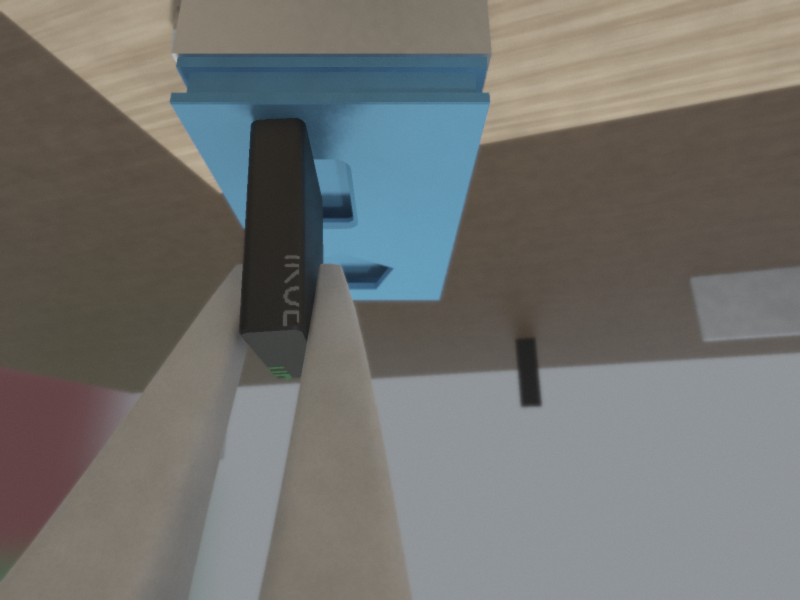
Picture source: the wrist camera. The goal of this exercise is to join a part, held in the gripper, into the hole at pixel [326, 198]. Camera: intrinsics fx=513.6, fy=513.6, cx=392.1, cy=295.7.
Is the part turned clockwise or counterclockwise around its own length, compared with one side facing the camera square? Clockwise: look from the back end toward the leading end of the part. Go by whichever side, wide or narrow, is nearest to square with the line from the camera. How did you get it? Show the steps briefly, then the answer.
Across its leading end, its midline runs from (268, 166) to (312, 164)
Square to the camera, that would run from (267, 164) to (312, 167)
So it's rolled about 11° counterclockwise
Answer: Counterclockwise

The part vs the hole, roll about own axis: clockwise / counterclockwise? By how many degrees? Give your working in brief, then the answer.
Across its leading end, its midline runs from (268, 166) to (312, 164)
Matched to the hole, that would run from (268, 166) to (312, 164)
So it's rolled about 0°
Answer: 0°

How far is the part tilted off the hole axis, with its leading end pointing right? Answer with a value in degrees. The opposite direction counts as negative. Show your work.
Leading end at (290, 165)
50 mm back along its center line: (288, 299)
If it were straight, that would be at (279, 303)
The difference has a component of 8.8 px right
At about 3.34 px/mm, that's 8.8 / 3.34 = 2.6 mm
Its back end leans asin(2.6 / 50) = 3° that way, so its leading end points left
Answer: -3

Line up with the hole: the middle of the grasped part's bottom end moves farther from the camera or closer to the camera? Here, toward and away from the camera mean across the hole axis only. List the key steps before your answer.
Leading end at (290, 165), hole at (326, 198)
Gap along the axis ≈ 3.2 mm
Pushed straight in, it lands at (291, 157)
Its miss has a component of 36.5 px closer to the camera
Scale that way ≈ 1.48 px/mm
Offset = 36.5 / 1.48 = 24.7 mm
Answer: Farther

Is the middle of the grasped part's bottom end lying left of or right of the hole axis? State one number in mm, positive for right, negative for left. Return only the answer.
-13.8

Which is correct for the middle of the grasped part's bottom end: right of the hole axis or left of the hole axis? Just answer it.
Left

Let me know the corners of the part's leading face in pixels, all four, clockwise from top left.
(251, 120), (301, 117), (321, 201), (281, 204)

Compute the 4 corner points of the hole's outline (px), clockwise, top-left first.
(292, 162), (344, 162), (354, 226), (312, 226)

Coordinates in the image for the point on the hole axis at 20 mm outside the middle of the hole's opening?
(324, 244)

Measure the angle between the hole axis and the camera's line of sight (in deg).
60°

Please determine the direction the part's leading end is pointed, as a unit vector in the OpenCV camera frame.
[-0.07, -0.91, 0.40]
